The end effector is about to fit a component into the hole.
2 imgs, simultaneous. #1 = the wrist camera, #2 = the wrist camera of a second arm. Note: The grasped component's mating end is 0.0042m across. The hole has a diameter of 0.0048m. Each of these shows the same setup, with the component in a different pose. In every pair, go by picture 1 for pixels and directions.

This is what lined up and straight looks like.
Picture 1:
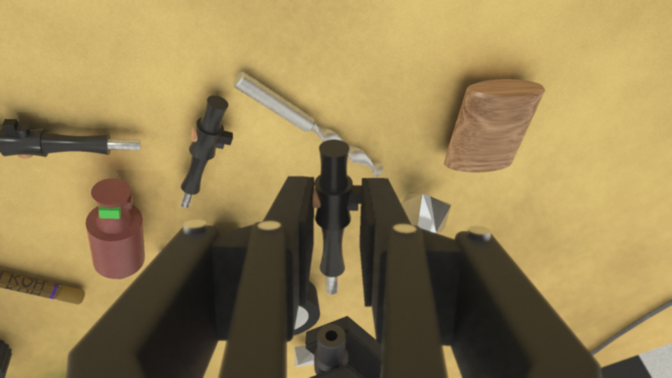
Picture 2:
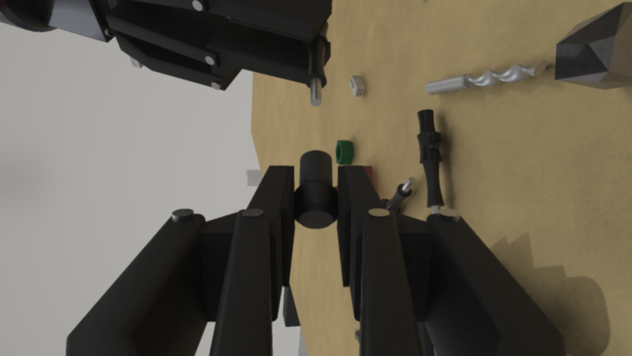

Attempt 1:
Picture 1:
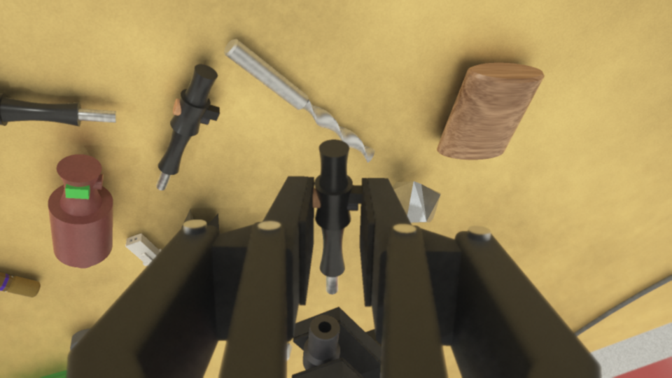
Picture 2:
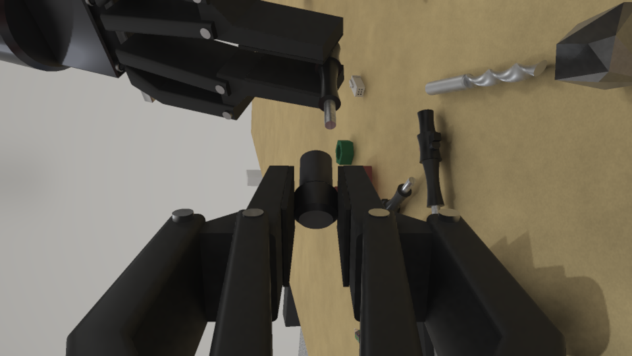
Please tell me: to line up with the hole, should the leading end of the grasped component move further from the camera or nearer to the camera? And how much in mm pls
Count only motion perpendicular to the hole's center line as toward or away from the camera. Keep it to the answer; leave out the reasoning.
5.3 mm nearer

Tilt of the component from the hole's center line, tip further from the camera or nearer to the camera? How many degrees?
0.7° further
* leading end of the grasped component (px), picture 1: (332, 289)
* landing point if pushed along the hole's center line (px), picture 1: (328, 315)

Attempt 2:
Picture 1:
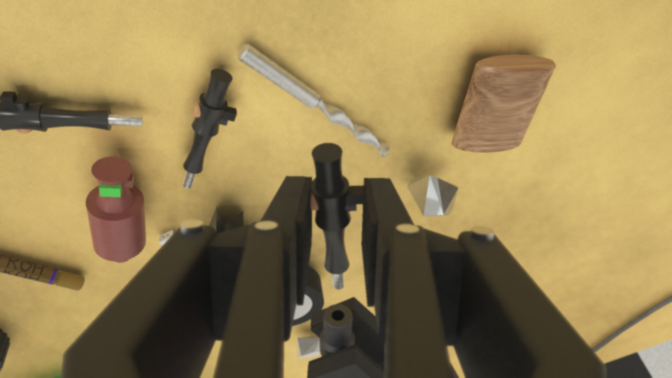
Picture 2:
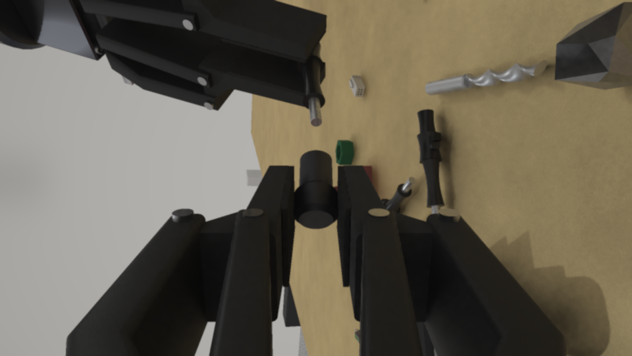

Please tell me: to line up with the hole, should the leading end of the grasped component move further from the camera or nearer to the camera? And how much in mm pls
0.1 mm nearer

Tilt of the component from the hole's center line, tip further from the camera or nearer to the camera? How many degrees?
4.1° further
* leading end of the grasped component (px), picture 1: (338, 284)
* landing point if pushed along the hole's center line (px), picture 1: (337, 315)

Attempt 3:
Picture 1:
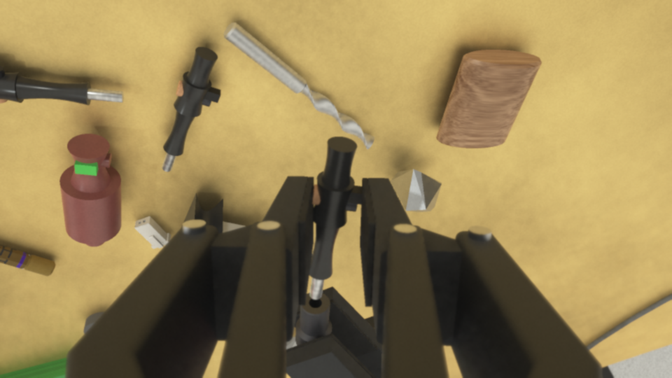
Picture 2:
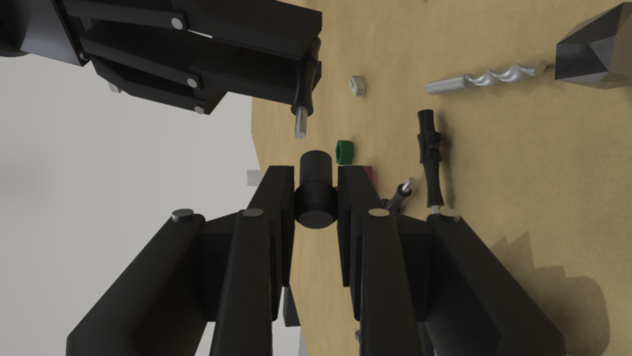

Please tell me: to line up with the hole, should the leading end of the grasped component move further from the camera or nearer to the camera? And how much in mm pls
5.7 mm further

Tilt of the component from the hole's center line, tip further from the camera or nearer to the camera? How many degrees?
2.9° nearer
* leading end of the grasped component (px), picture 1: (315, 295)
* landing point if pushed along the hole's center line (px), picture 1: (314, 315)

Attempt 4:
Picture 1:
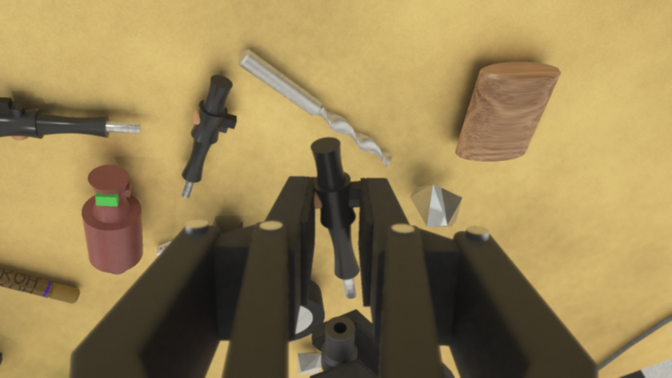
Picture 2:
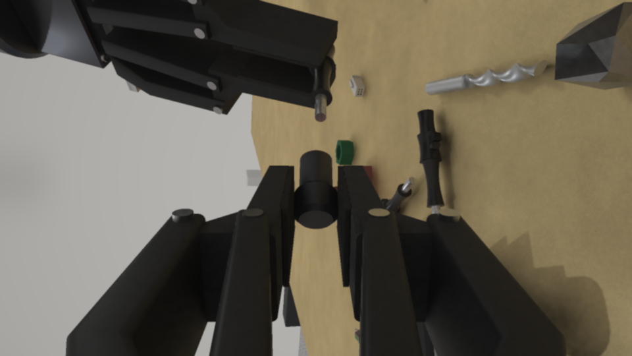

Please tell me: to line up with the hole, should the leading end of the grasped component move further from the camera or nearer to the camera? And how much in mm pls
1.7 mm nearer

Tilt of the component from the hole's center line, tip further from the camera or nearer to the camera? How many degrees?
1.2° nearer
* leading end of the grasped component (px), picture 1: (351, 294)
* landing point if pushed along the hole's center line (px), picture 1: (349, 324)
